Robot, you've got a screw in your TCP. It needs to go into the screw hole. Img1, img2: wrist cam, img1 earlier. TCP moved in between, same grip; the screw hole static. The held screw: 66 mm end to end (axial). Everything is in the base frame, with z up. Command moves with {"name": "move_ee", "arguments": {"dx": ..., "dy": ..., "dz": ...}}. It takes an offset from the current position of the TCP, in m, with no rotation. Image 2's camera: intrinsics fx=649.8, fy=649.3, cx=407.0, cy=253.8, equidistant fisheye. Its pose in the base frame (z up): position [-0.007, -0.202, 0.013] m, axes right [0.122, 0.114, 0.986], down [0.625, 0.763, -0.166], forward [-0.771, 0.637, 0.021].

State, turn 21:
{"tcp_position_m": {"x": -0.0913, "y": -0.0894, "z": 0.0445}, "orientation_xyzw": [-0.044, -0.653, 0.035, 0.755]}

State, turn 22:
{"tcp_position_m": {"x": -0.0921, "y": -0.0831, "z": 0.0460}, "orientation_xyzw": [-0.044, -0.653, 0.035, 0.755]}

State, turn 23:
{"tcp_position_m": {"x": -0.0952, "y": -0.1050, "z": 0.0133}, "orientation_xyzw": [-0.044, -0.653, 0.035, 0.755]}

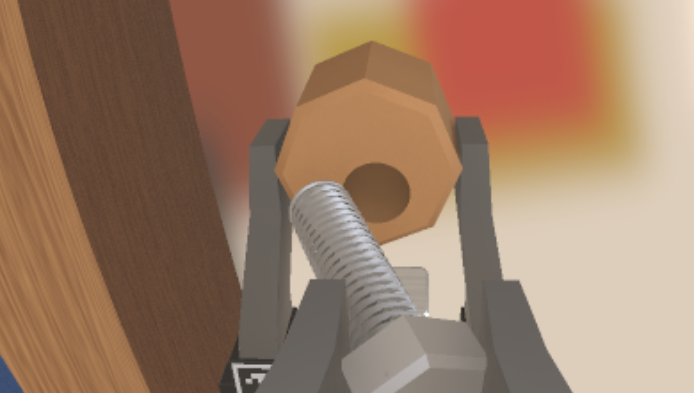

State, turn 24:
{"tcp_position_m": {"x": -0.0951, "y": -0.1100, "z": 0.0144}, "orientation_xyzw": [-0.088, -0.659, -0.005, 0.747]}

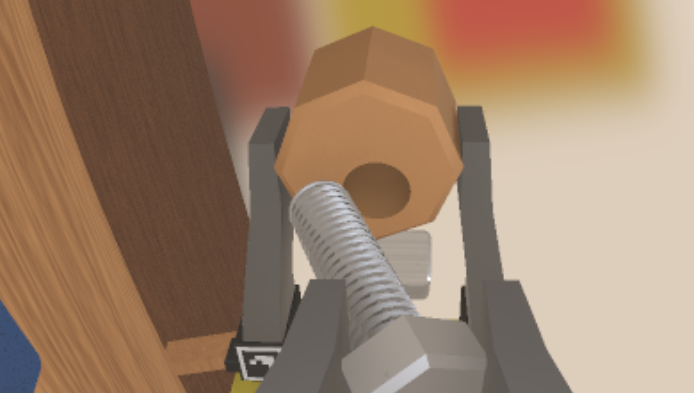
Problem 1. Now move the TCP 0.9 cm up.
{"name": "move_ee", "arguments": {"dx": 0.0000, "dy": 0.0000, "dz": 0.0090}}
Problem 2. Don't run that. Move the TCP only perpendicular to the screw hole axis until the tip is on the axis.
{"name": "move_ee", "arguments": {"dx": 0.0018, "dy": 0.0015, "dz": 0.0138}}
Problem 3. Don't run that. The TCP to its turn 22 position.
{"name": "move_ee", "arguments": {"dx": 0.0030, "dy": 0.0269, "dz": 0.0316}}
